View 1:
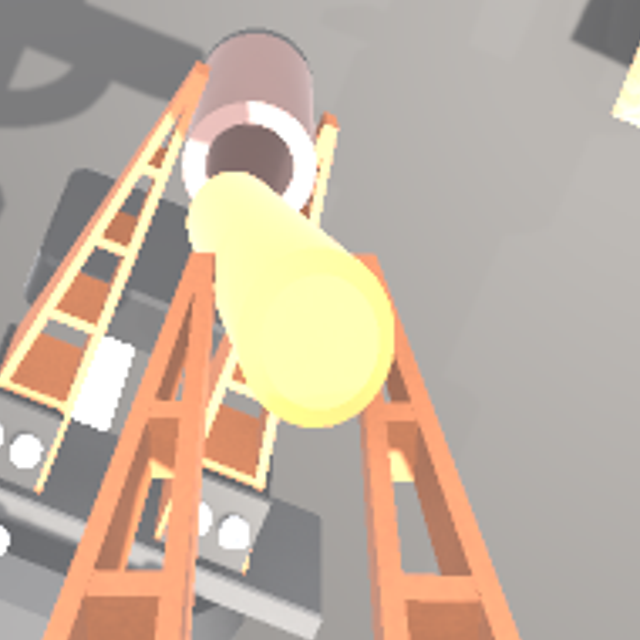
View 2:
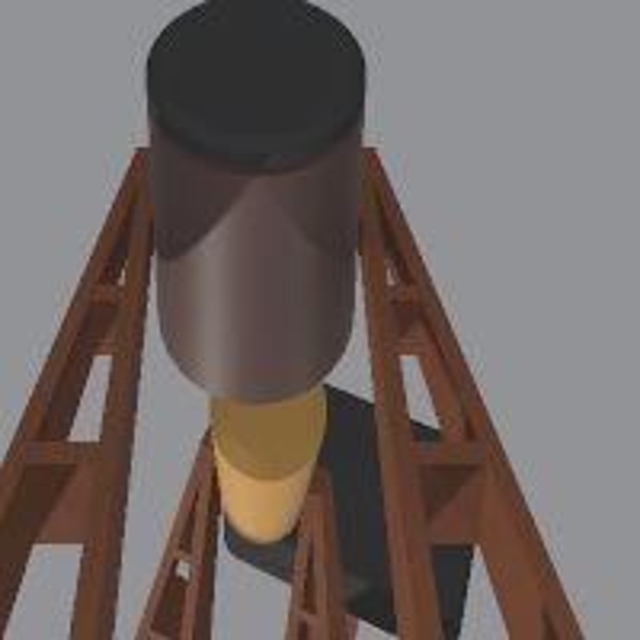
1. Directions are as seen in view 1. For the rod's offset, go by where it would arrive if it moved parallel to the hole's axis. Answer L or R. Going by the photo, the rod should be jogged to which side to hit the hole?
R
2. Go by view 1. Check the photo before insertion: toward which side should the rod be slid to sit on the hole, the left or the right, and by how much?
The right, 2 mm
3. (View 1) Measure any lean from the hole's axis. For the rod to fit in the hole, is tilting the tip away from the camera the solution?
No
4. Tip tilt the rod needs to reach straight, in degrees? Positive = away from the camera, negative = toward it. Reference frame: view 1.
-22°
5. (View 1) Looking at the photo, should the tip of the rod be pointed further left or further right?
It should be pointed further right.
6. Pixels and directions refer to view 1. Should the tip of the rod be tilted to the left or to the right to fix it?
The tip should be tilted to the right.
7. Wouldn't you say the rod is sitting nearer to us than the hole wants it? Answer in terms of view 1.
No
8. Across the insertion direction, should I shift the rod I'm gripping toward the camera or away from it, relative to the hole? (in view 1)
I should shift it toward the camera.
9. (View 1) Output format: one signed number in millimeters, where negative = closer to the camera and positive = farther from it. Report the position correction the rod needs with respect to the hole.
-2
